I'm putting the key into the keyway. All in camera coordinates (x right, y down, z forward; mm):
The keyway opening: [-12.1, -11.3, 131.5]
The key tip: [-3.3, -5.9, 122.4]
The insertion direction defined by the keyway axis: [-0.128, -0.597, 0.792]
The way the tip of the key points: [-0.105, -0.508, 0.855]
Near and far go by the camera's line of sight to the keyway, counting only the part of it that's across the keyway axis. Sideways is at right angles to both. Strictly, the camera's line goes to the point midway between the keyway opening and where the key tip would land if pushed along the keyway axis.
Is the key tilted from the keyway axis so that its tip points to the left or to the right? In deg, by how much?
1° right

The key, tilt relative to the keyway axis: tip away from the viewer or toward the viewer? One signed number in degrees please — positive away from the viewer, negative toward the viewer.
6

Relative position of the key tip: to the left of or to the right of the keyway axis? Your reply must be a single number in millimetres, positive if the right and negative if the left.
7.4

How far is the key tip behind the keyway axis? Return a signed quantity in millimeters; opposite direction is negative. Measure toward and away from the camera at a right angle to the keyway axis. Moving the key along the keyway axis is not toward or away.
-0.6
